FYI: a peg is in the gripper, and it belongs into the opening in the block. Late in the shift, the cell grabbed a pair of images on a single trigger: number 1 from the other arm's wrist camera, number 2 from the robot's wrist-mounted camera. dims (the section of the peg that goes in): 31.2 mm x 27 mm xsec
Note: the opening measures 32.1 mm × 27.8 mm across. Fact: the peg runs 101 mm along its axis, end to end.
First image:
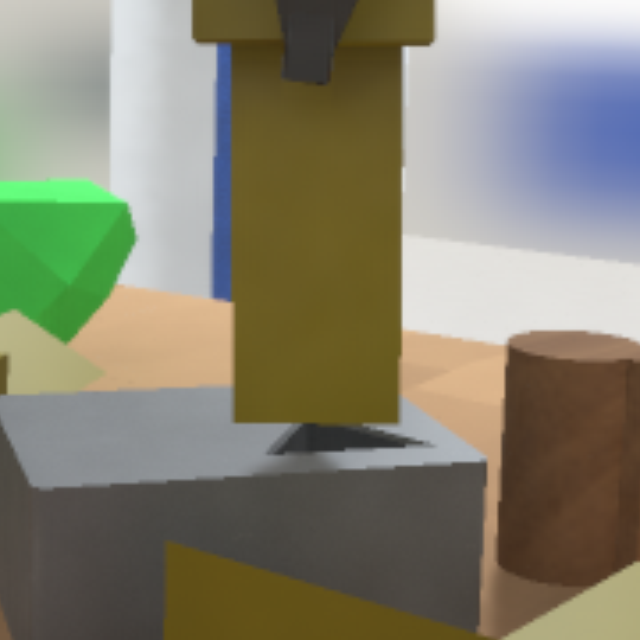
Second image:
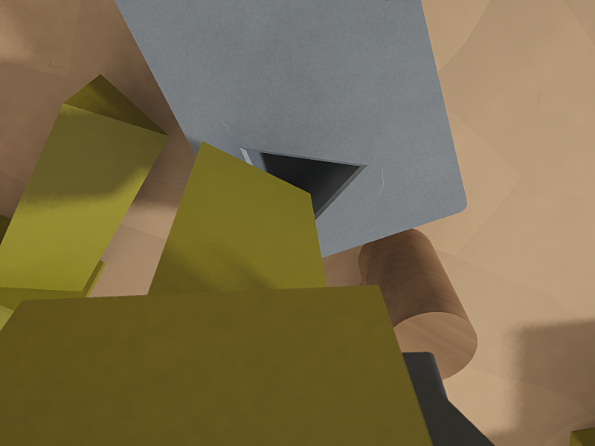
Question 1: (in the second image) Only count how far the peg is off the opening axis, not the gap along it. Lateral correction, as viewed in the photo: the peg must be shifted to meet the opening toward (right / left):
Right
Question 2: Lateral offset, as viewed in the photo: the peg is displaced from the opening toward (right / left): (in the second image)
Left
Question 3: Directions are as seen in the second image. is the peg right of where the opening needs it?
no
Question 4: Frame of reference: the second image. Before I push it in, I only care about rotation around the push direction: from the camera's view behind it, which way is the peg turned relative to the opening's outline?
Clockwise
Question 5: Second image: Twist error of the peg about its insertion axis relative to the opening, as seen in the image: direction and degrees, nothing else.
clockwise 20°
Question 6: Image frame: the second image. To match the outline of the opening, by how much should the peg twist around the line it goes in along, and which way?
Anticlockwise, 20°.
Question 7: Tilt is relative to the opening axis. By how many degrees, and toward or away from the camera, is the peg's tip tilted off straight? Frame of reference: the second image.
2 degrees, away from the camera.
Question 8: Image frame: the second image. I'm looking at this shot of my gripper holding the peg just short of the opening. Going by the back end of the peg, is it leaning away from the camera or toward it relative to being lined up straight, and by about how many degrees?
Toward the camera, 2°
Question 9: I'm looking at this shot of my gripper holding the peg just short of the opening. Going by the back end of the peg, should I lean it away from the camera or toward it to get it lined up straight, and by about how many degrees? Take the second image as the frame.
Away from the camera, 2°
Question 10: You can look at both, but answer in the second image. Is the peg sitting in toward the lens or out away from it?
in
